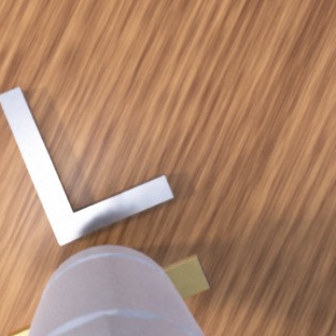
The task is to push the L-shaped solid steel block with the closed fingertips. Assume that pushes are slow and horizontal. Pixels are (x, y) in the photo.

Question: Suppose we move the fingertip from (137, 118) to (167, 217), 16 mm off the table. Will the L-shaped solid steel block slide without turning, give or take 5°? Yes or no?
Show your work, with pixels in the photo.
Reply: In the photo, it goes mostly down.
The center of mass is at (72, 180).
The push's line passes right of the center of mass.
Pushing down, right of the center of mass, turns it clockwise.
Answer: No
